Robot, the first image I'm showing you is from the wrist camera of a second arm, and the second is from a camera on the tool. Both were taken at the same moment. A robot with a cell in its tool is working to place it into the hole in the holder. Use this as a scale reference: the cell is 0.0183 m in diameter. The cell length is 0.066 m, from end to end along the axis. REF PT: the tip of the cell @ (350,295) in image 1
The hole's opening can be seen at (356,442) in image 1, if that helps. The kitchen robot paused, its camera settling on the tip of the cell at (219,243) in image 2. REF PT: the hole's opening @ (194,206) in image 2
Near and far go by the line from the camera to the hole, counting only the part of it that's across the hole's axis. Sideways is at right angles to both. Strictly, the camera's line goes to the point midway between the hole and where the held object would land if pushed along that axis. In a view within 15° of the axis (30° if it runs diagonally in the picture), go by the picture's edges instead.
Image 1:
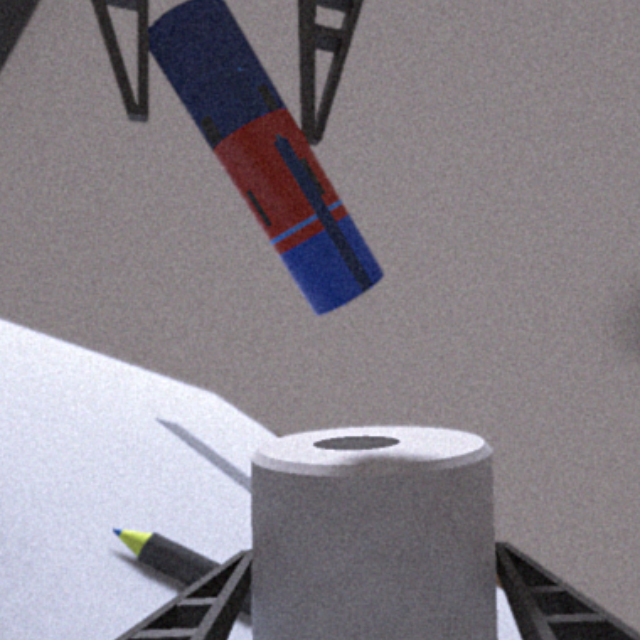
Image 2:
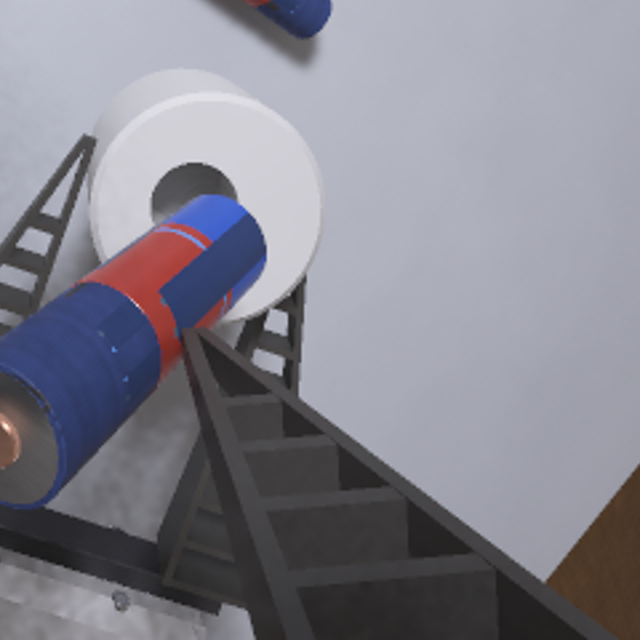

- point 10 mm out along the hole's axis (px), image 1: (356,397)
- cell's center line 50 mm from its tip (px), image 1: (226,91)
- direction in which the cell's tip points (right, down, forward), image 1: [0.49, 0.84, 0.23]
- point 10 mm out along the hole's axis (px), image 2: (201,219)
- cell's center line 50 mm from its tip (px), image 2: (69,375)
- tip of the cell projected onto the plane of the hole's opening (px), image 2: (193,196)
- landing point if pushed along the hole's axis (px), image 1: (353,441)

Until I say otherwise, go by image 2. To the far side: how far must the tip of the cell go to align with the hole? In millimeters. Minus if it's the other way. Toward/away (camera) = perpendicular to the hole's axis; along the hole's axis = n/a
2

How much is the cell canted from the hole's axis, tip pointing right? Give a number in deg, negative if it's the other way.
31

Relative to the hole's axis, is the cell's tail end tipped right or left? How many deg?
left, 31°

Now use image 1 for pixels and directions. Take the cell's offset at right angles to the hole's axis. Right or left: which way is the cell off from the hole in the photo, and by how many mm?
Left, 1 mm

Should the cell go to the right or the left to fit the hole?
It should go to the right.

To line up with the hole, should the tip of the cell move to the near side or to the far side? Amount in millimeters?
near side, 2 mm

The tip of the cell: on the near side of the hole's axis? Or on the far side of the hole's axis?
far side
